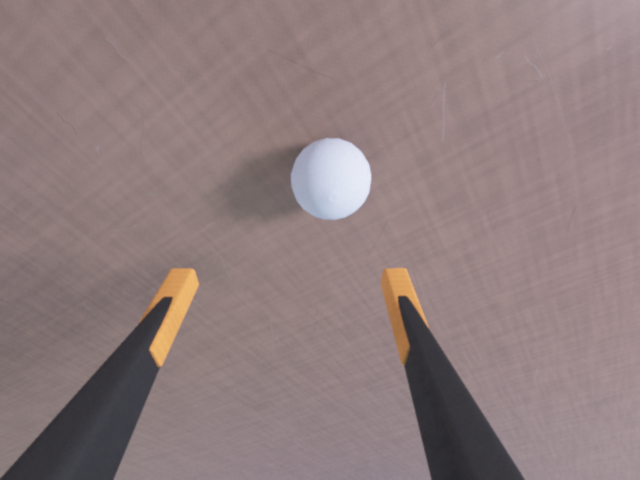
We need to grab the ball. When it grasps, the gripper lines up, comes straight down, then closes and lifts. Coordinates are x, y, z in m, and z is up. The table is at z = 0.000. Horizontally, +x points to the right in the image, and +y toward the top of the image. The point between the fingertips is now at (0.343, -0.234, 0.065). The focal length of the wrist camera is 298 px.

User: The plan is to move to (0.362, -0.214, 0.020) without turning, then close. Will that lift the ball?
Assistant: Yes.

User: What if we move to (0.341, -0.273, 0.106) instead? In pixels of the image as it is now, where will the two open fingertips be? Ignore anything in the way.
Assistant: (181, 435) and (382, 433)

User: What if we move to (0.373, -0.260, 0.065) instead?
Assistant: (277, 320) and (440, 319)

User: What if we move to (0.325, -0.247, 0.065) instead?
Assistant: (162, 301) and (335, 301)

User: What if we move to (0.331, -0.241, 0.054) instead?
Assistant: (181, 273) and (347, 272)

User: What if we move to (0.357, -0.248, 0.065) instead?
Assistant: (239, 301) and (411, 301)

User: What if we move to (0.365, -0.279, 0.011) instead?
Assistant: (277, 272) and (392, 271)

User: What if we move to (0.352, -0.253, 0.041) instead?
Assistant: (239, 272) and (385, 272)
